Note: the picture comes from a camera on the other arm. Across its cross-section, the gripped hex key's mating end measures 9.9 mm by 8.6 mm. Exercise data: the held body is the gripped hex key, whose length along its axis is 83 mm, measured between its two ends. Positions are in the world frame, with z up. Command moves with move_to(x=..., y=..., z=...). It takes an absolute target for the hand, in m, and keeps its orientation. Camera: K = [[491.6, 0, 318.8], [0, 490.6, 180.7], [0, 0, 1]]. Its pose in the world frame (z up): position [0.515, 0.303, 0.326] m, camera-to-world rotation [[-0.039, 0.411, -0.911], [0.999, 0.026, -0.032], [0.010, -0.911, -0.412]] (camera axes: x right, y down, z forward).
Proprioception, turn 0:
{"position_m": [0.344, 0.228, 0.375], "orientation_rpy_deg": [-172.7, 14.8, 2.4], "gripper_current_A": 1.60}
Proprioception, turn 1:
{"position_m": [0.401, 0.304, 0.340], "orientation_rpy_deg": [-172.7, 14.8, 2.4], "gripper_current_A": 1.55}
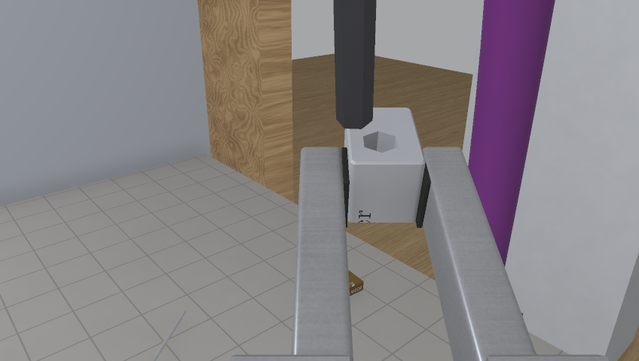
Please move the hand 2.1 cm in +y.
move_to(x=0.401, y=0.325, z=0.340)
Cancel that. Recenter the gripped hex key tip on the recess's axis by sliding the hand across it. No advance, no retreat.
move_to(x=0.400, y=0.312, z=0.340)
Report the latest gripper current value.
1.55 A
